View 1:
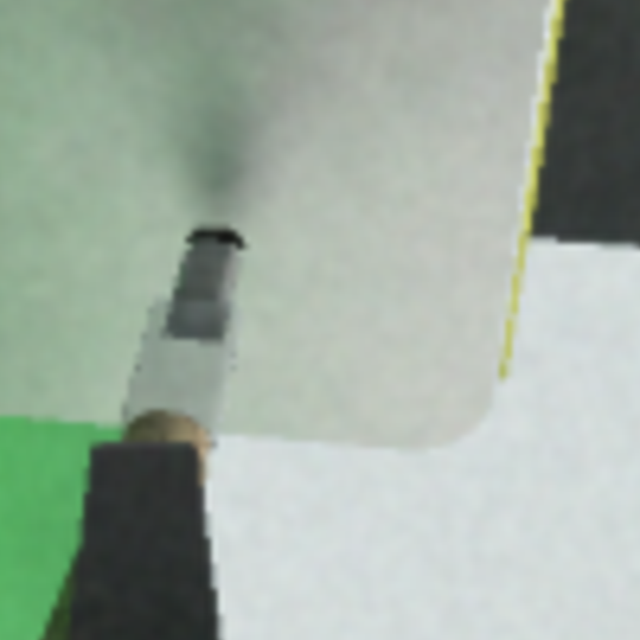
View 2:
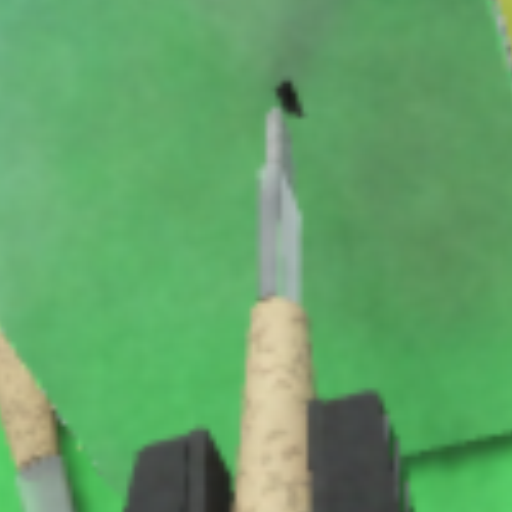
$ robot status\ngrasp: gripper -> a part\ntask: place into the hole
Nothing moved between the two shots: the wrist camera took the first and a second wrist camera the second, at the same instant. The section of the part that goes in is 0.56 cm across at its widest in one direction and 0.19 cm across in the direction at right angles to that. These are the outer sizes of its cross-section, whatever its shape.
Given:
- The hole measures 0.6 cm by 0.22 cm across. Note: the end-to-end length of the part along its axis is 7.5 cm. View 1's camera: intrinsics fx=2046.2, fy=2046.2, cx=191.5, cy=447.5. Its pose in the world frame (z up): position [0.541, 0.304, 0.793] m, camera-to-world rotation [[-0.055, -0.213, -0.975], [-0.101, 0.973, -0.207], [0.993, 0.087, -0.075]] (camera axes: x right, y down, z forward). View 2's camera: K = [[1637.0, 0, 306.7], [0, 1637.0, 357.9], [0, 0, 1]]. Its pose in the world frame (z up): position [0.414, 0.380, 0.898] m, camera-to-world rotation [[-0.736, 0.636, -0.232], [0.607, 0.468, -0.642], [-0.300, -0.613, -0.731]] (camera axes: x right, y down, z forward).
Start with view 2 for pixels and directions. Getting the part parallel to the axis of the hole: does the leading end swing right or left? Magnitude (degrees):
1° left
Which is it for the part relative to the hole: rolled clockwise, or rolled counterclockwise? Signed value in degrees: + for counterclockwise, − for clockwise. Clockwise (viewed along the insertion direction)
-1
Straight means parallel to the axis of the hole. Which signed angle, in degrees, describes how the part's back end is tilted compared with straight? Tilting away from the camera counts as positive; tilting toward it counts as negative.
+2°
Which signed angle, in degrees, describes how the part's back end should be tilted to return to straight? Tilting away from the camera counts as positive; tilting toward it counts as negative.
-2°
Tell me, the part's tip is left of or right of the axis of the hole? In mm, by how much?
1 mm left
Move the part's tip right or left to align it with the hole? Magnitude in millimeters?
1 mm right
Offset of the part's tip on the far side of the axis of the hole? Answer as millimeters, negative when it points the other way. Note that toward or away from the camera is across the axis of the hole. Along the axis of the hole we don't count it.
0
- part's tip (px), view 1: [213, 249]
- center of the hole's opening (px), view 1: [215, 237]
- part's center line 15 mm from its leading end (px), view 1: [191, 340]
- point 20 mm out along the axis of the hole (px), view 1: [192, 364]
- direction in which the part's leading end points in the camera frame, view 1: [0.14, -0.62, 0.77]
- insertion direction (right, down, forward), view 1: [0.11, -0.65, 0.76]
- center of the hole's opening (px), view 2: [288, 100]
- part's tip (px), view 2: [278, 124]
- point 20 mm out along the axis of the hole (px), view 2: [294, 221]
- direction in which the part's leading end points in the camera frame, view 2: [-0.02, -0.78, 0.62]
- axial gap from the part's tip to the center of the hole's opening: 4 mm
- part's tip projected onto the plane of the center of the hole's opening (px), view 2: [277, 102]
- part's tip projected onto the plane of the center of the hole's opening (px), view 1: [217, 225]
